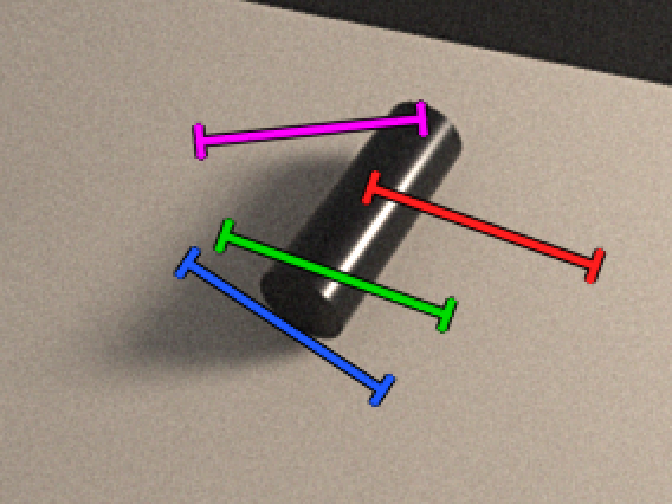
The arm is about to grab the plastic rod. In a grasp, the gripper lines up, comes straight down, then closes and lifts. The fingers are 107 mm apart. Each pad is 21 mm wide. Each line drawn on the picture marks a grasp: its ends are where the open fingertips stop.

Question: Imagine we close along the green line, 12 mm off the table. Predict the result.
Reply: It's held firmly, and lifts cleanly.
